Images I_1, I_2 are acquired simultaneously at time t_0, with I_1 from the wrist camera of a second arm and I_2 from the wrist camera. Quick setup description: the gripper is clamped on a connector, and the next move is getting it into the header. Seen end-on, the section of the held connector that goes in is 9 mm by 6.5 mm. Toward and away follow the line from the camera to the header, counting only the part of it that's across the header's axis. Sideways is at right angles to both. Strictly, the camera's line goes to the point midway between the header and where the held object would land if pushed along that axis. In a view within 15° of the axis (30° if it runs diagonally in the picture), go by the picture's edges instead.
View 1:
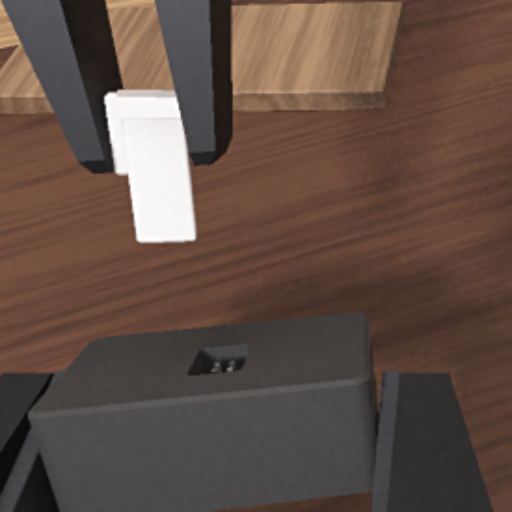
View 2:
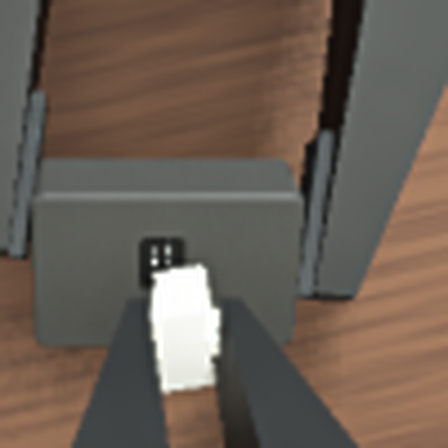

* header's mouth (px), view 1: [220, 359]
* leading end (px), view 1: [167, 233]
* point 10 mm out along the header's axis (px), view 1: [205, 287]
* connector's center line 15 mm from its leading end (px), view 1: [151, 100]
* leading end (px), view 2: [185, 299]
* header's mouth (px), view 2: [162, 267]
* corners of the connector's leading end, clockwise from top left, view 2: [155, 273], [202, 265], [214, 323], [169, 331]
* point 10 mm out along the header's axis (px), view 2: [165, 295]
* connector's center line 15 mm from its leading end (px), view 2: [181, 349]
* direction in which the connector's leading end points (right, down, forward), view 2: [0.10, -0.48, 0.87]
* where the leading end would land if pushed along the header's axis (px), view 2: [177, 247]
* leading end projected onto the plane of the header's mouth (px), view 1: [198, 370]
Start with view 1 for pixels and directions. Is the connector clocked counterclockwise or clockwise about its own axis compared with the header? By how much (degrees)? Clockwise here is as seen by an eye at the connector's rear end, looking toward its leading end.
counterclockwise, 13.4°
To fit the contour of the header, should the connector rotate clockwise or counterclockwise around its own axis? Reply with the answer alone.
clockwise
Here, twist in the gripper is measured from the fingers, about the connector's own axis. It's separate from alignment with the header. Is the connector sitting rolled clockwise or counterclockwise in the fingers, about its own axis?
counterclockwise
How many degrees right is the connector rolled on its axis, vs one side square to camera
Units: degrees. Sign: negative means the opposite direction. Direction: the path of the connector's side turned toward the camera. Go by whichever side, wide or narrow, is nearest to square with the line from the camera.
-0.5
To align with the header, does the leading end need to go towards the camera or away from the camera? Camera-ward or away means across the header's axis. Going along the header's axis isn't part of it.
away
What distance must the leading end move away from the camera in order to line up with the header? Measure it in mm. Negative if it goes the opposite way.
2.7
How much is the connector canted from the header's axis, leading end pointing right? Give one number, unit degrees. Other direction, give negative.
-5.7
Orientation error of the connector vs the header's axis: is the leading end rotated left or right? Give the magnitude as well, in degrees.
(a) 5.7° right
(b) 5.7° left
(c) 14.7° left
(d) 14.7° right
b
